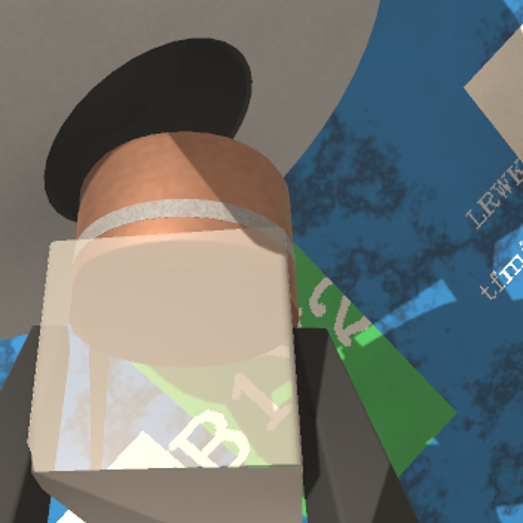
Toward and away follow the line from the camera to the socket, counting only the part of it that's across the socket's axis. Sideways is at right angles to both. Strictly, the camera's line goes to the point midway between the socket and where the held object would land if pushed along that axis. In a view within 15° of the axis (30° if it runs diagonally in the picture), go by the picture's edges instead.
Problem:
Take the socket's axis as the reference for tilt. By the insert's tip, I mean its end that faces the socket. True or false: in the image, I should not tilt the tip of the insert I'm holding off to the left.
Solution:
False

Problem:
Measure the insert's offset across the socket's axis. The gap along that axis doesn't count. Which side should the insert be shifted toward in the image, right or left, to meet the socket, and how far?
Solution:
Right, 1.1 mm

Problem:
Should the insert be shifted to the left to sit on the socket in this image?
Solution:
No

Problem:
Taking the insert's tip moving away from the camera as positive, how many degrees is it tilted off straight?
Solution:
13°

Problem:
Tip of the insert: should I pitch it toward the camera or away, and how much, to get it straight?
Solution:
Toward, 13°

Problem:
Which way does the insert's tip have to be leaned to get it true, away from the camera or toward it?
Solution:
Toward

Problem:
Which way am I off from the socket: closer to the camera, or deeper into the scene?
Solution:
Deeper into the scene.

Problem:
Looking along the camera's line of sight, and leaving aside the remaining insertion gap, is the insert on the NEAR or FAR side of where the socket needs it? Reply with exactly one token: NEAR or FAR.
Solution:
FAR
